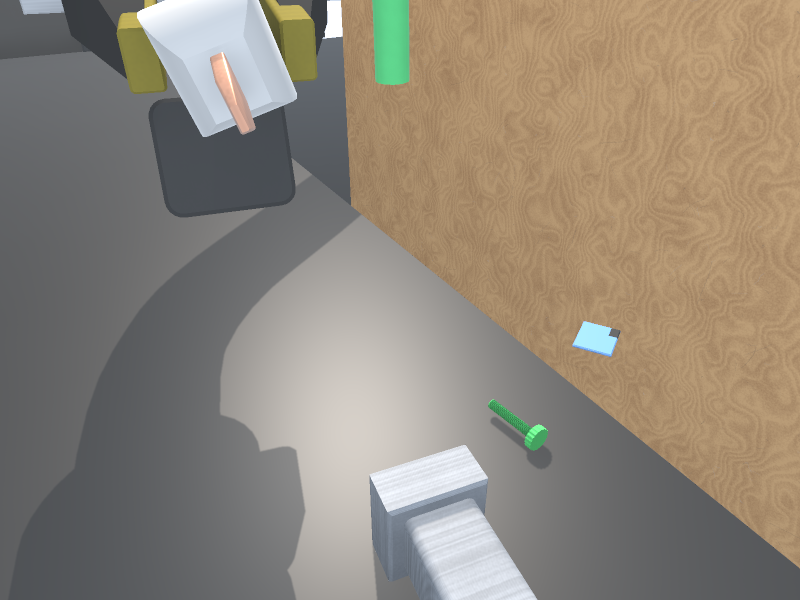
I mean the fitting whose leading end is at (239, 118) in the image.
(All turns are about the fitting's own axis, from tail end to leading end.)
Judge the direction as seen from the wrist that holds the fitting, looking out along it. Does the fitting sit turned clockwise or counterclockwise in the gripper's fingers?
clockwise

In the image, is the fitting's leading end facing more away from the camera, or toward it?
toward

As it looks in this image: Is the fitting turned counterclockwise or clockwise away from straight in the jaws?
counterclockwise

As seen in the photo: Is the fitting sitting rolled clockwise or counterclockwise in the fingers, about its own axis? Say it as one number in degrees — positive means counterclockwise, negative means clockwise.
+18
